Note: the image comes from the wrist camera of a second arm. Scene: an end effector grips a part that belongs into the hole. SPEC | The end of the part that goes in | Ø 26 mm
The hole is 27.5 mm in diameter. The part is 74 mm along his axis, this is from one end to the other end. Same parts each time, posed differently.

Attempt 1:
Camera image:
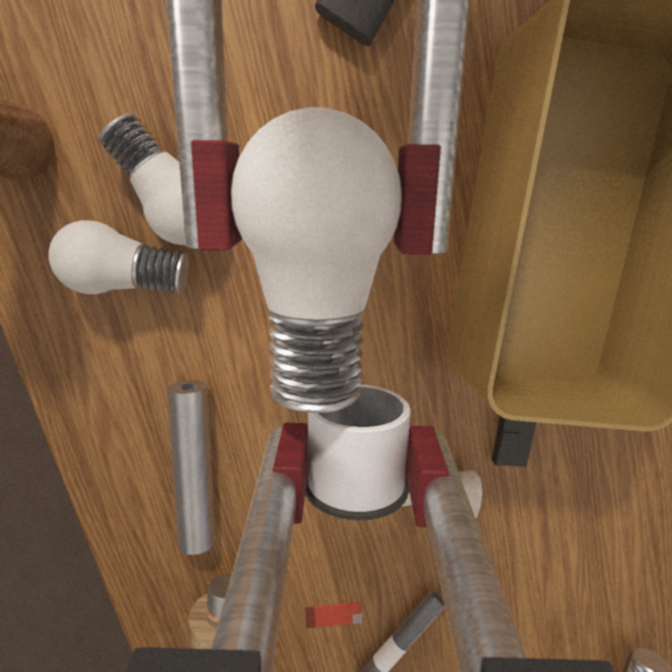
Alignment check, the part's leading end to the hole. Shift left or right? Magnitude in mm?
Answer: 12.9 mm right
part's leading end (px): (315, 393)
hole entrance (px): (359, 405)
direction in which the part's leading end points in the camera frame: [-0.02, 0.95, 0.32]

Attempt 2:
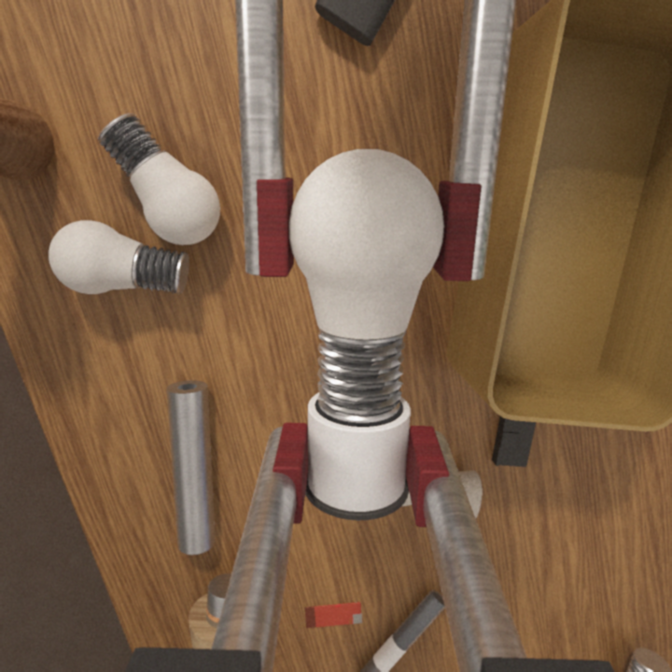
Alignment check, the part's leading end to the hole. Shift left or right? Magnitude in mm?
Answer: 0.0 mm
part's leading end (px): (359, 404)
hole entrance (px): (359, 405)
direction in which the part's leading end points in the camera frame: [-0.02, 0.95, 0.32]

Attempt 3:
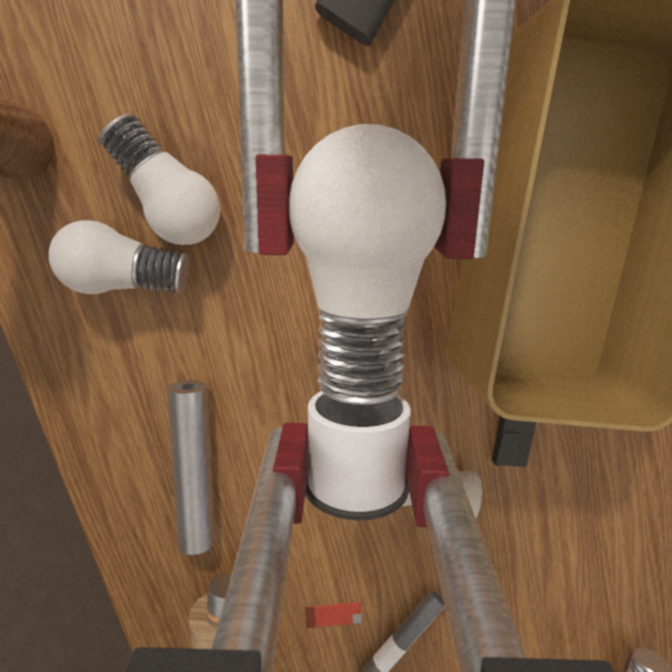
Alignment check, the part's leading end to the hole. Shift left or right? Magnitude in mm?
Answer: 0.0 mm
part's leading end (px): (359, 387)
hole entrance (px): (359, 405)
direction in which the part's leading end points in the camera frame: [-0.02, 0.95, 0.32]

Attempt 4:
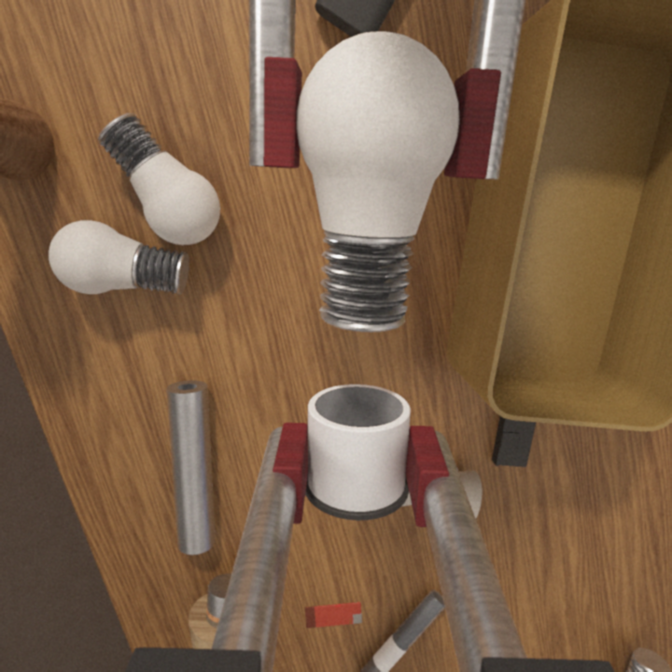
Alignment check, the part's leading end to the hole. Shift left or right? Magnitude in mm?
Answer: 0.0 mm
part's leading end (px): (362, 319)
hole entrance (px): (359, 405)
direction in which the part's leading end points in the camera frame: [-0.05, 0.94, 0.32]

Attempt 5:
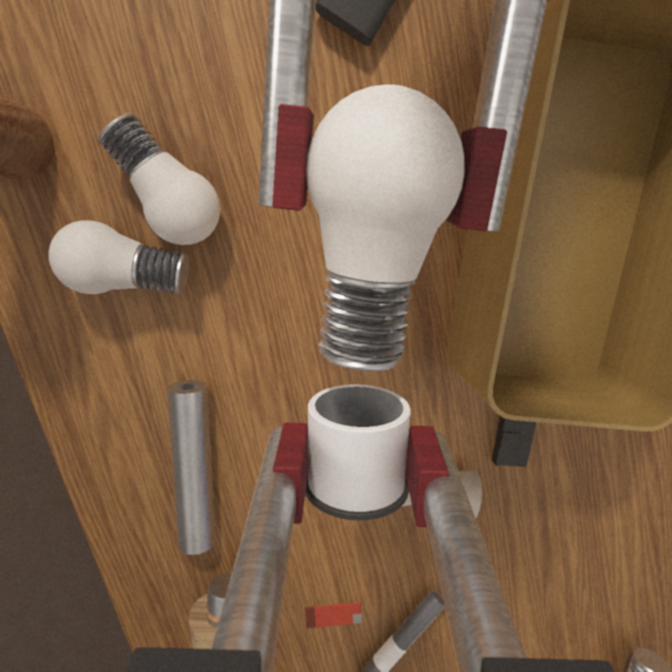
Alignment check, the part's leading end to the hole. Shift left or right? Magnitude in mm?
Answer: 0.3 mm right
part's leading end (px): (360, 355)
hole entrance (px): (359, 405)
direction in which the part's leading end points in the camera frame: [-0.11, 0.94, 0.32]

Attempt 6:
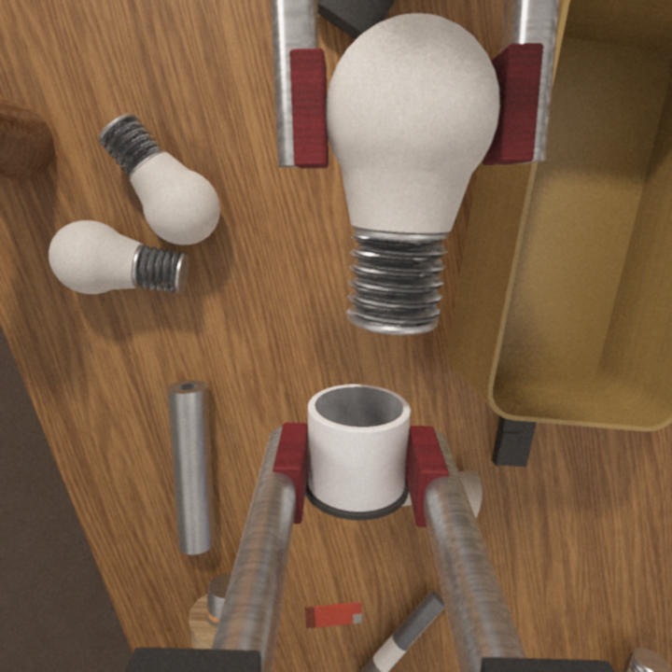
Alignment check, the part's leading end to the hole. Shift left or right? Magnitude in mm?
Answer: 8.5 mm left
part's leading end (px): (392, 321)
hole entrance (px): (359, 405)
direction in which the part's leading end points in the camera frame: [-0.05, 0.95, 0.30]

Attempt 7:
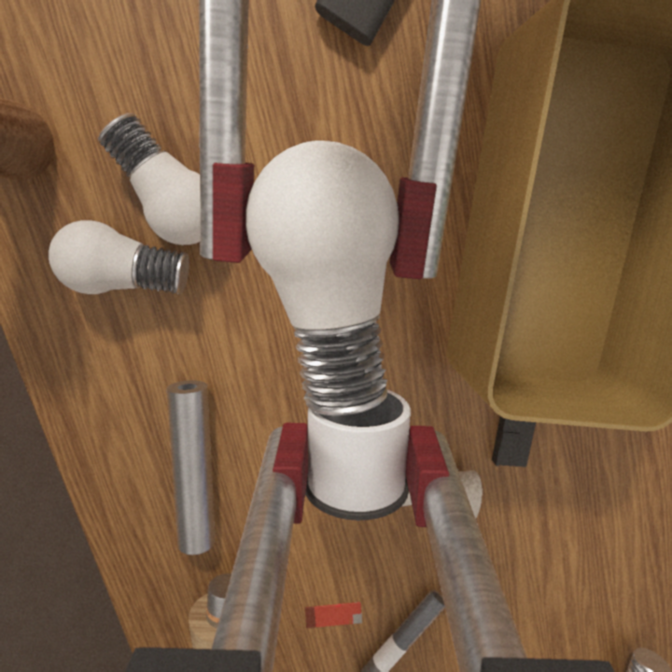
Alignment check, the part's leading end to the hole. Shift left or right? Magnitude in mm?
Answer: 3.8 mm right
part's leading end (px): (346, 398)
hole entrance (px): (359, 405)
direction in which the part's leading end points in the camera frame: [0.13, 0.96, 0.26]

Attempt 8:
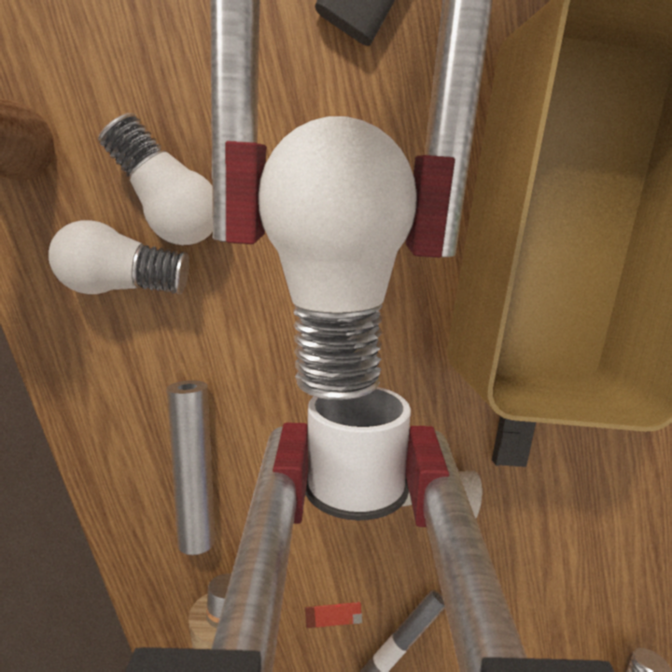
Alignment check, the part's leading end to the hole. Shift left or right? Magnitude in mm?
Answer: 6.6 mm right
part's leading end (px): (338, 382)
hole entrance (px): (359, 405)
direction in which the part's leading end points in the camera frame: [0.01, 0.95, 0.32]
